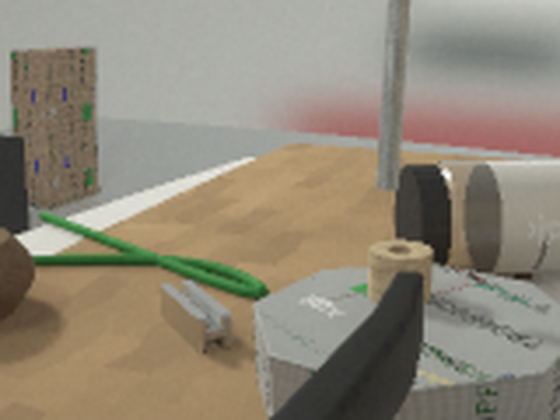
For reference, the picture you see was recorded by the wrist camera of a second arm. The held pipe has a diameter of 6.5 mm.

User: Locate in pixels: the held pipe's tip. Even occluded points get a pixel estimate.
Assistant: x=387, y=188
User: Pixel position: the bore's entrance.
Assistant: x=400, y=249
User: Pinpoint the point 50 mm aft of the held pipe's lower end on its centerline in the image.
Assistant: x=398, y=13
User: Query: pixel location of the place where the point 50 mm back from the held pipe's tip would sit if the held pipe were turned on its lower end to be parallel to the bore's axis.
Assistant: x=395, y=12
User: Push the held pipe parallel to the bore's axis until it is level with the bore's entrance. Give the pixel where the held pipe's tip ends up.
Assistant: x=385, y=247
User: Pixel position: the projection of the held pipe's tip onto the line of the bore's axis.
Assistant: x=402, y=189
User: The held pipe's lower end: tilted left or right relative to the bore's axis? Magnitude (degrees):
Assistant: Left, 1°
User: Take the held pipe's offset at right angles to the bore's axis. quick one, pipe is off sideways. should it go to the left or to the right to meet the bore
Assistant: to the right
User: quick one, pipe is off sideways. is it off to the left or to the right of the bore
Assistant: to the left
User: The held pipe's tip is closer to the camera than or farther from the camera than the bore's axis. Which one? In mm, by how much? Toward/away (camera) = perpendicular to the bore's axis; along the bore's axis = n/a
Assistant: Hard to tell from this view: somewhere between 11.0 mm closer and 4.0 mm farther. A closer look or another angle would help.
